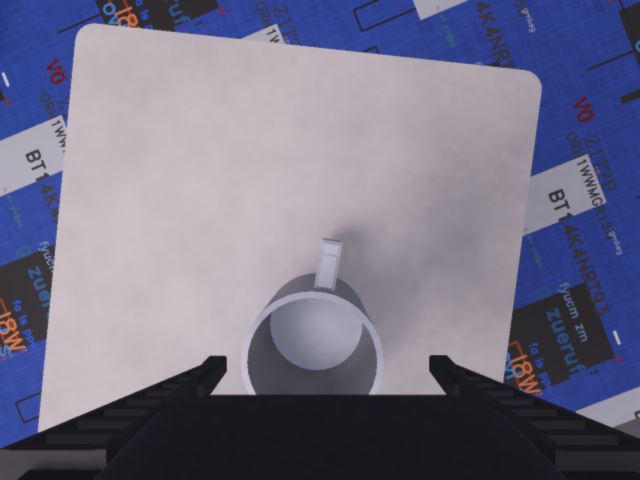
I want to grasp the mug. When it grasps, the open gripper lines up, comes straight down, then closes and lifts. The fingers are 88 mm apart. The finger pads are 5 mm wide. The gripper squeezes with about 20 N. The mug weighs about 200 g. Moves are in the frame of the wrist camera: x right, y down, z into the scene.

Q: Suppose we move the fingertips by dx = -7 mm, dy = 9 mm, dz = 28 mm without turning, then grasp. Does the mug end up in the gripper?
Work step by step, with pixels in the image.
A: Open fingertips: [227, 362] and [398, 362]
Their height above the table: 90 mm
Way in: clear.
Between the pads: nothing. They close 8 mm short of it.
Answer: No.
